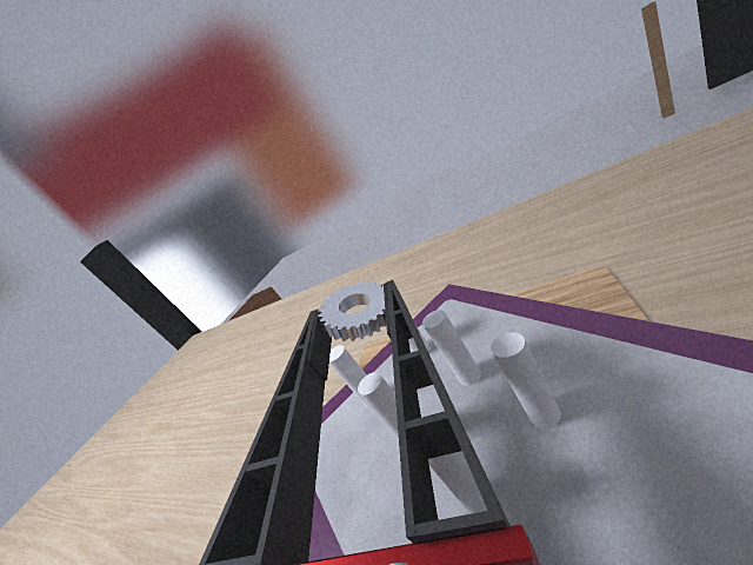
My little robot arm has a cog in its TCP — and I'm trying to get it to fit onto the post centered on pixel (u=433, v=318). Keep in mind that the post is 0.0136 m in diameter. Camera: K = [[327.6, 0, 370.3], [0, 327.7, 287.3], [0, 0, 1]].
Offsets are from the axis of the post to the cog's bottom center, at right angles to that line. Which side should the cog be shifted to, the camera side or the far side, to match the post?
The far side, 2.0 mm.

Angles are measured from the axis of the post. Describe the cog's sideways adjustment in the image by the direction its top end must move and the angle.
Left, 15.6°

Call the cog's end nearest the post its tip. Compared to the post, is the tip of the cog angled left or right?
Left.

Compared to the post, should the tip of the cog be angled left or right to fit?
Right.

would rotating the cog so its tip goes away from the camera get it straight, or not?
no

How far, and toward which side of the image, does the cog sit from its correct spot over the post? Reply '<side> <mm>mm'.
left 30.8mm

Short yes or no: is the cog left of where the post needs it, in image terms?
Yes

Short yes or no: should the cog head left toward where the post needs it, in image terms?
No
